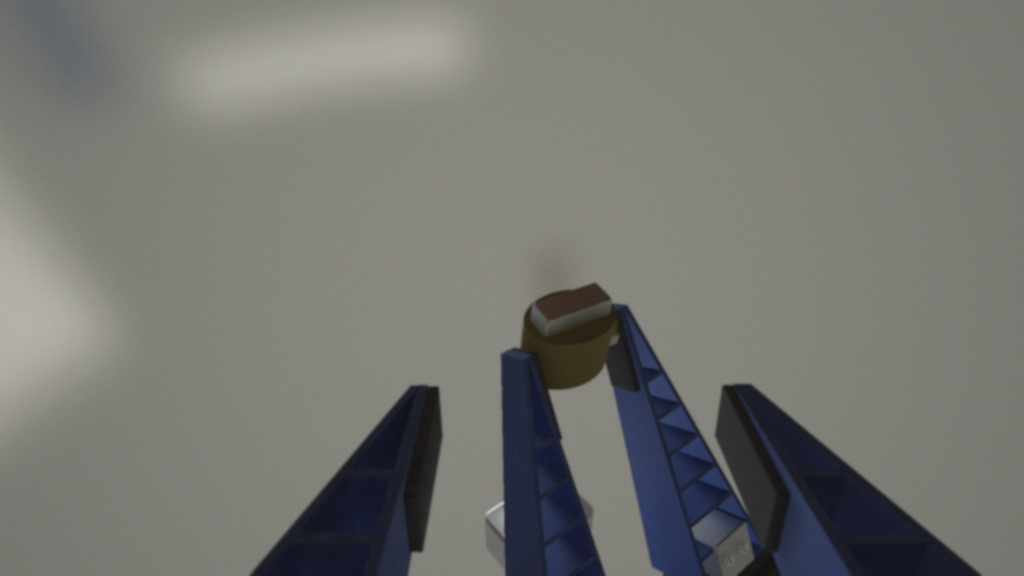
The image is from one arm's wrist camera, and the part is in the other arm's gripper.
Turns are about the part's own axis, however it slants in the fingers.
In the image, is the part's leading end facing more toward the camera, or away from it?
toward

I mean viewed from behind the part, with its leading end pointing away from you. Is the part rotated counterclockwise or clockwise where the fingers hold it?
counterclockwise
